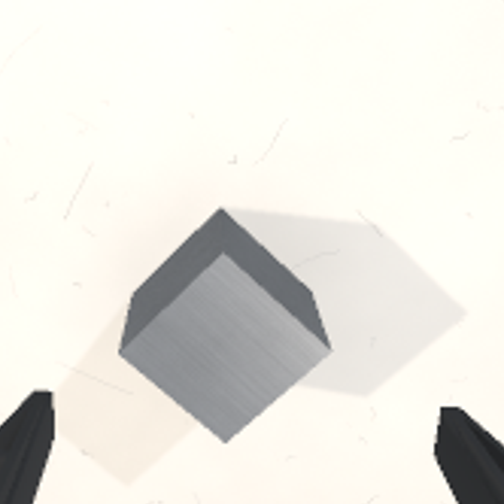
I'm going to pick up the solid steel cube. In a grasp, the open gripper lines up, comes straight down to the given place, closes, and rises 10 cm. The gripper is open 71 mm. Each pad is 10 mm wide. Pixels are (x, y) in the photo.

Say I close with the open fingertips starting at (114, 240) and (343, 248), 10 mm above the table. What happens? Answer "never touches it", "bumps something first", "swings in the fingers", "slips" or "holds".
slips
